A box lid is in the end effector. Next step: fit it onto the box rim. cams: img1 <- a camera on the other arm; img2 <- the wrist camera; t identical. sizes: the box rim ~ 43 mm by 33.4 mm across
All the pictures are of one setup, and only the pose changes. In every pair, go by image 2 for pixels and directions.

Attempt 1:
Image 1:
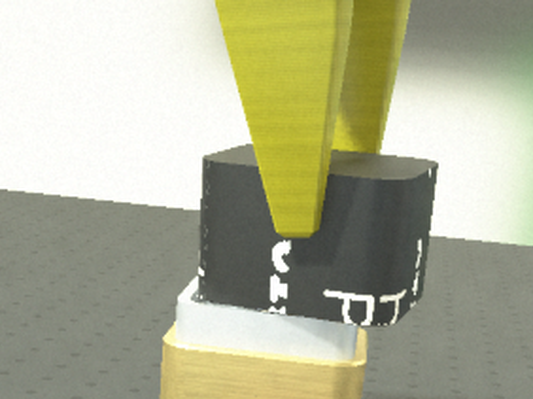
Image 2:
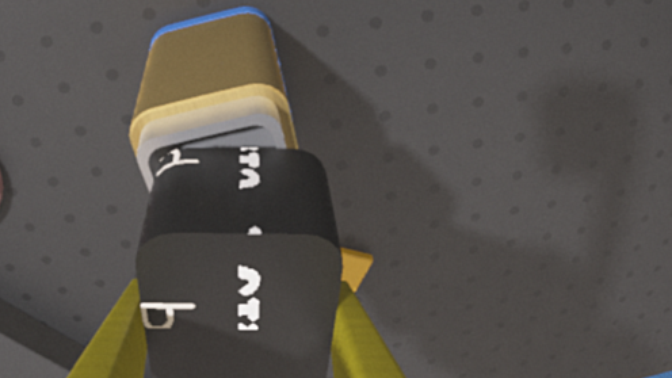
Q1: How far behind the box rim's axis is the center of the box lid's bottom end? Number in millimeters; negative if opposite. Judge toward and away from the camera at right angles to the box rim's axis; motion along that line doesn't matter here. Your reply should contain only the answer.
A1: 8.8
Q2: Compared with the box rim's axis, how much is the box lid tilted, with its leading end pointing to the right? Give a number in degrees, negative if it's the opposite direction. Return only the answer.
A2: 2
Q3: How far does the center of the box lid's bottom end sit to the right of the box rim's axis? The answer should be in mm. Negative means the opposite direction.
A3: 3.1
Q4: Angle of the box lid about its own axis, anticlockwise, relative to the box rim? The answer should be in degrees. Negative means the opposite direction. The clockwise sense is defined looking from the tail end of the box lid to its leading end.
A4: -14

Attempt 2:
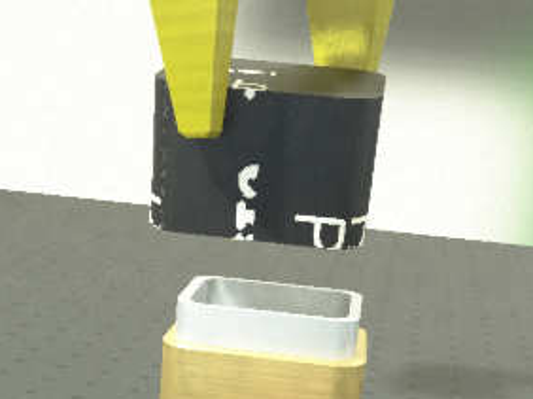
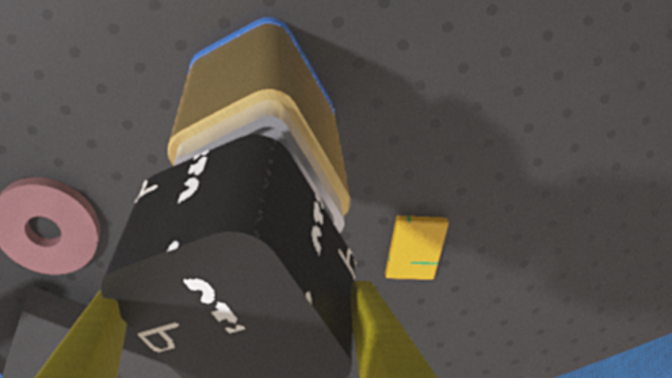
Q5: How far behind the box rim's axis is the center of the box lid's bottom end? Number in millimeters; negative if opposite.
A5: -3.4
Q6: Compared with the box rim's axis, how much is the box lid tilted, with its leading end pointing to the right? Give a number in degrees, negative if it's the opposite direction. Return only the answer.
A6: 6
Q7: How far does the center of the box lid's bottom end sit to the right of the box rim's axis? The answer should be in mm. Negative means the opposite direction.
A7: -2.5
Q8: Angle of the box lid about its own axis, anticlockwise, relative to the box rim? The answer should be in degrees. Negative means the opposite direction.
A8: 0

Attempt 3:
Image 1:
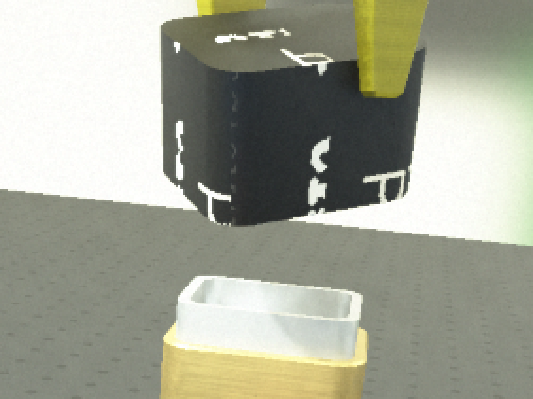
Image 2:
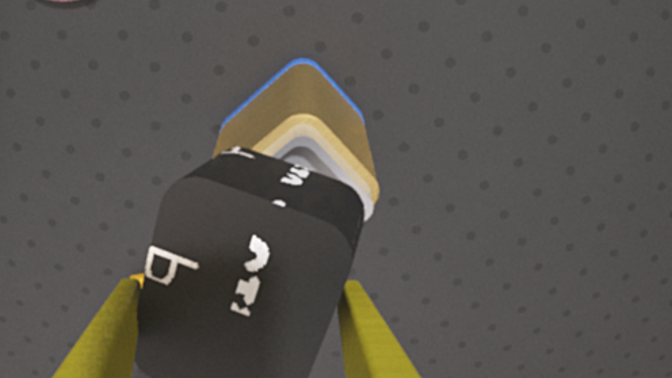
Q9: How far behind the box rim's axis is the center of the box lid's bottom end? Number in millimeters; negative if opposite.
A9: -4.0
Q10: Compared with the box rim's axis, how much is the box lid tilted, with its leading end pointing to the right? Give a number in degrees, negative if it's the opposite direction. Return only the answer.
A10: 11
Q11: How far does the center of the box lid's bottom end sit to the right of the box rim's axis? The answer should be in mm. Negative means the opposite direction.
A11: -4.7
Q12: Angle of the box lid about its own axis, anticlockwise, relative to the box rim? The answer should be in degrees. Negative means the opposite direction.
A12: 32

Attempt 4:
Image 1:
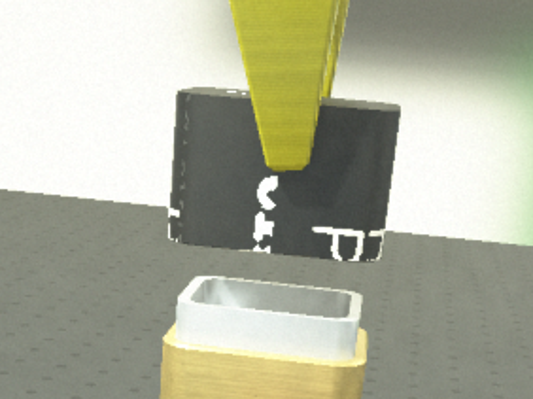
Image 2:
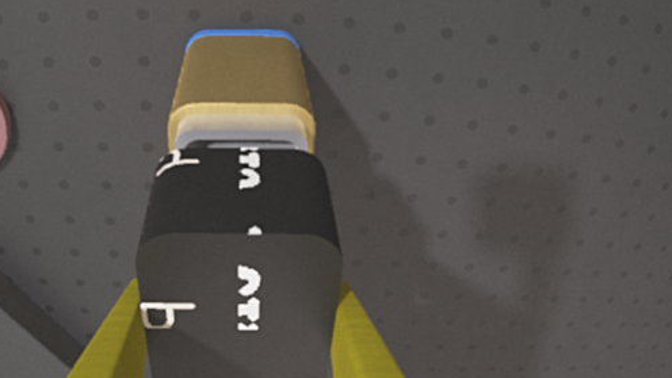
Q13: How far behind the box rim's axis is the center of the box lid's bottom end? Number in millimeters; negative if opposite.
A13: 0.0
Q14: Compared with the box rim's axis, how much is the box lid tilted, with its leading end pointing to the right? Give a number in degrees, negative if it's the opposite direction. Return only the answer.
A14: 0
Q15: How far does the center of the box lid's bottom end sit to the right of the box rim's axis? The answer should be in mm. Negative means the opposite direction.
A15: 0.0
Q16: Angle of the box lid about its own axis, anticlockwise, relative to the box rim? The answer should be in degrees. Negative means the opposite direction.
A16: 0

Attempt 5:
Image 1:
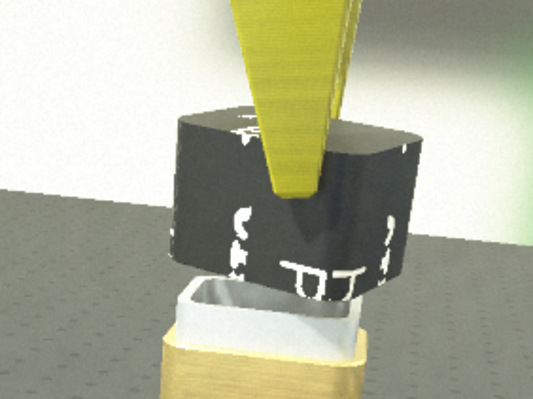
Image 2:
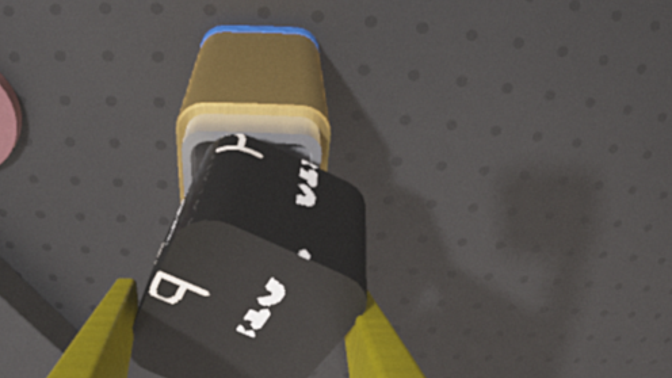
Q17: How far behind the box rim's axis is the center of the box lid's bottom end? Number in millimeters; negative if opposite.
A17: 2.2
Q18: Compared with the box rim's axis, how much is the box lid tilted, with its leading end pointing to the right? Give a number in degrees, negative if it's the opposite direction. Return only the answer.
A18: 5
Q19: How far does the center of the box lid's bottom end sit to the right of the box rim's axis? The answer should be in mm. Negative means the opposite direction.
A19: 1.9
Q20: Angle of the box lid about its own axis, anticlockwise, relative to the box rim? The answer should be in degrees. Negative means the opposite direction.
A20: -24

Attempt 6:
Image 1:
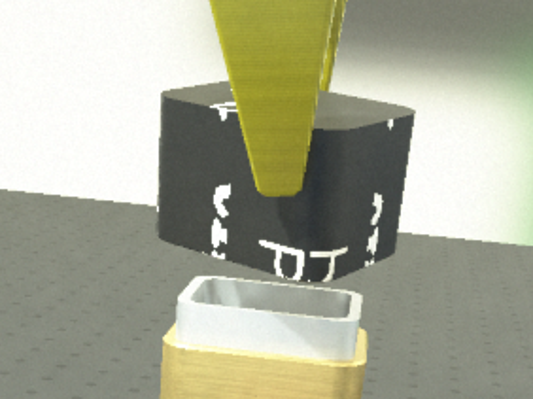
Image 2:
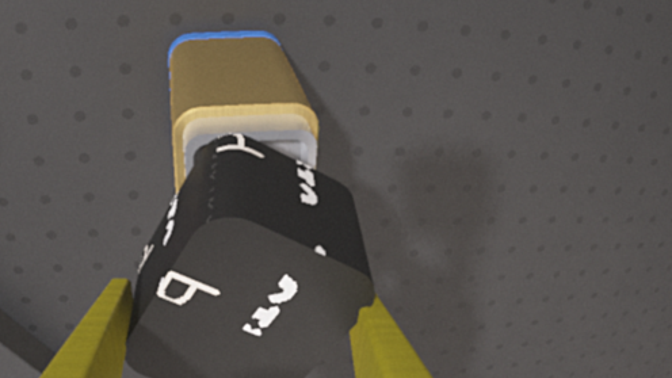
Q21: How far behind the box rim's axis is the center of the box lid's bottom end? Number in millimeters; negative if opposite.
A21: -1.0
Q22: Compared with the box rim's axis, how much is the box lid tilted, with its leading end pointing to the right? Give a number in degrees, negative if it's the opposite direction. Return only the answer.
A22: 7
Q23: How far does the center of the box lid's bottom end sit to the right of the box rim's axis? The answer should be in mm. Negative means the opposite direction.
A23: -3.3
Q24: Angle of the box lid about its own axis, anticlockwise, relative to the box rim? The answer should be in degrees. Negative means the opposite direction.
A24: -29
